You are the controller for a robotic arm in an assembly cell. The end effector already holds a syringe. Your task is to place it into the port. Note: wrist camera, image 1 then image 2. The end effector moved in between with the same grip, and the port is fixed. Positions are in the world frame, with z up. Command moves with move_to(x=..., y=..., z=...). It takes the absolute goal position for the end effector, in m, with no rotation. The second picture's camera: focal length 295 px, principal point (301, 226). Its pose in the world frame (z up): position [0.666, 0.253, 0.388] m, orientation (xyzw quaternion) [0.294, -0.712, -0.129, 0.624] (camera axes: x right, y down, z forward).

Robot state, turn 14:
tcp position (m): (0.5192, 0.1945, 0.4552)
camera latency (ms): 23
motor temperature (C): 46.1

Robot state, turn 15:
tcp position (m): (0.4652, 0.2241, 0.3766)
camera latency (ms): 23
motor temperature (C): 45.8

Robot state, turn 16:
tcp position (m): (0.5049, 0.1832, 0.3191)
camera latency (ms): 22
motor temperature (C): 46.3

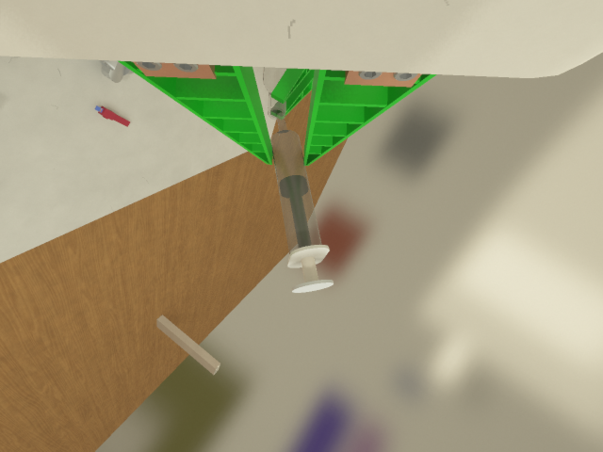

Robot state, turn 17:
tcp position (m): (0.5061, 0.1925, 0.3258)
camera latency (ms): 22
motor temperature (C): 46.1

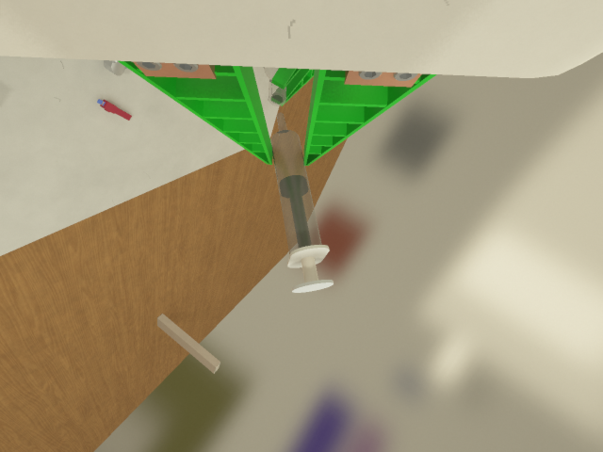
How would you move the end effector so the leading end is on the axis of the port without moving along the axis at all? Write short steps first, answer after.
Now at (0.5061, 0.1925, 0.3258)
Move by (-0.0014, 0.0016, -0.0019)
x: 0.5061 - 0.0014 = 0.5047
y: 0.1925 + 0.0016 = 0.1941
z: 0.3258 - 0.0019 = 0.3239
=> move_to(x=0.5047, y=0.1941, z=0.3239)
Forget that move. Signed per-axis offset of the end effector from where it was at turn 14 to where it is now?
(-0.0131, -0.0020, -0.1294)
